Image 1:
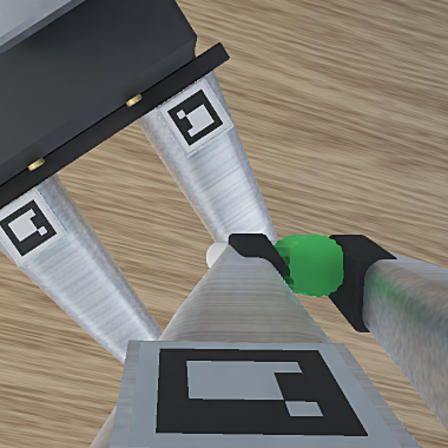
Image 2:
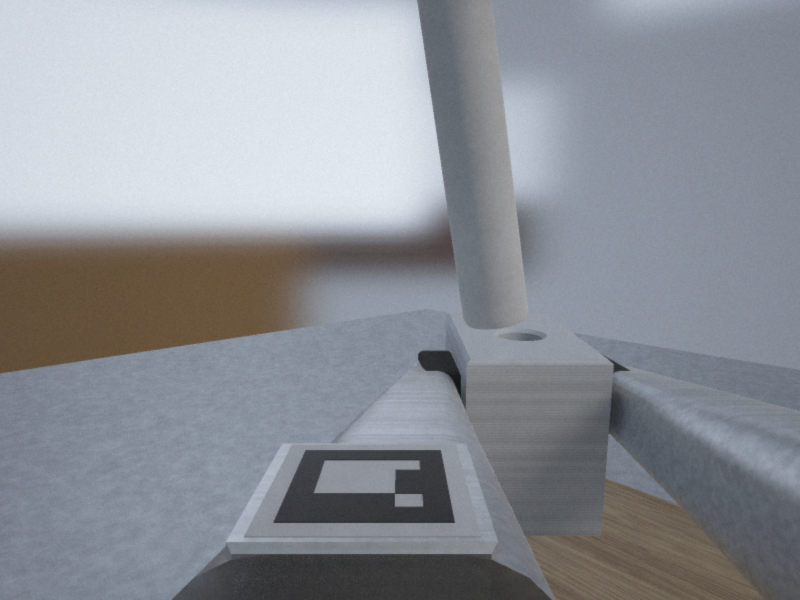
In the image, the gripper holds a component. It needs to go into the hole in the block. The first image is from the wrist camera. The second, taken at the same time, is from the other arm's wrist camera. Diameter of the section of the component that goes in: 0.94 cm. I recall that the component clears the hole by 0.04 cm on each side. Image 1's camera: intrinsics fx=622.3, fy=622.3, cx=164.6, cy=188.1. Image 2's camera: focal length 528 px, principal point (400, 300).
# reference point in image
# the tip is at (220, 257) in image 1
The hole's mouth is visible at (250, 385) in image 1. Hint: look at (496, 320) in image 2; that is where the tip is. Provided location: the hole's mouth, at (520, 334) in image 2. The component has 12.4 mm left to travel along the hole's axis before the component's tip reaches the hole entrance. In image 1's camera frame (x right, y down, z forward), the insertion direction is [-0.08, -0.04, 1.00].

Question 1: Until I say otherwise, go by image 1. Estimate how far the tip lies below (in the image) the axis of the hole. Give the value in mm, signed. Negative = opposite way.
-42.0

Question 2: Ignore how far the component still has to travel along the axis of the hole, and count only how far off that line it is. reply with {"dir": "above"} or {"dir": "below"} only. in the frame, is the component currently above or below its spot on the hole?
{"dir": "above"}

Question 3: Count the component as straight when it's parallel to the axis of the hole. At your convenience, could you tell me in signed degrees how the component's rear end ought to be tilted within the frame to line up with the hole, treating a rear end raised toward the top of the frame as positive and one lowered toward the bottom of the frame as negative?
-7.1°

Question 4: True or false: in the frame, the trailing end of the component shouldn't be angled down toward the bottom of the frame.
False

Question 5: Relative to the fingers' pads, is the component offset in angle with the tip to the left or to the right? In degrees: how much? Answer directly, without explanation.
Left, 11.8°

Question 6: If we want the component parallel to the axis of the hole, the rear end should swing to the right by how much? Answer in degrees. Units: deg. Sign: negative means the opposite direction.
-6.6

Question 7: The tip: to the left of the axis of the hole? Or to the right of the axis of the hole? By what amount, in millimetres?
Left, 11.7 mm
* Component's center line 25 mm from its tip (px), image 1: (249, 259)
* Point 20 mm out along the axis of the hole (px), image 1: (266, 410)
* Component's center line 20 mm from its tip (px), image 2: (477, 181)
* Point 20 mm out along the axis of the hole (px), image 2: (523, 246)
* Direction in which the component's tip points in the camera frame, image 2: [0.16, 0.96, 0.21]
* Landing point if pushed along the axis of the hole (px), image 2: (493, 401)
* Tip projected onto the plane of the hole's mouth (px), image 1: (213, 251)

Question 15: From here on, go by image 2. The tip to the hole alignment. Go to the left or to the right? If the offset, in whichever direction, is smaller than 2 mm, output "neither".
Right
